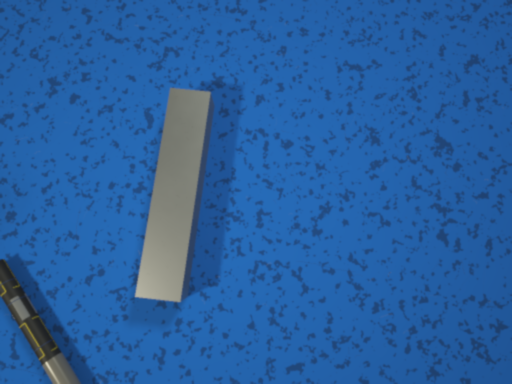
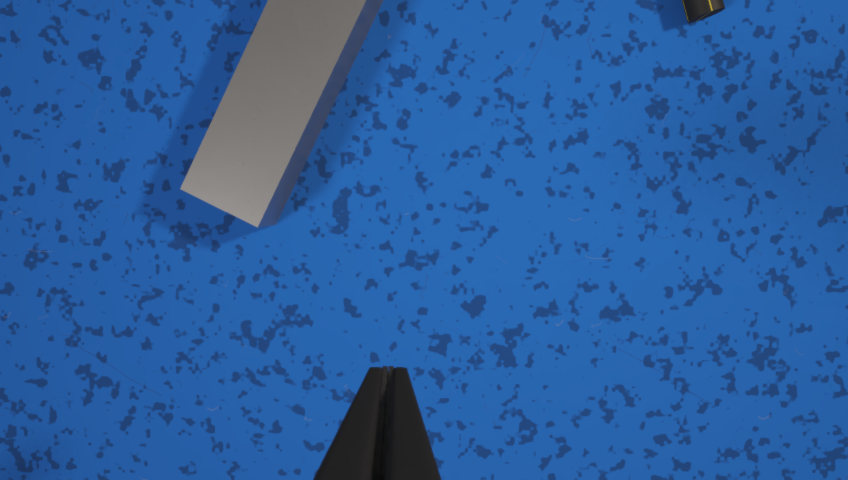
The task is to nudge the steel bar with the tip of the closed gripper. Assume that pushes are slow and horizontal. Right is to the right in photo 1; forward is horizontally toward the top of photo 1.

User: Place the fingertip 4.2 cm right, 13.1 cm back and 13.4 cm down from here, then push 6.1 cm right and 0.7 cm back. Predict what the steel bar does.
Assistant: It slides, and turns counterclockwise by about 30° (seen from above).
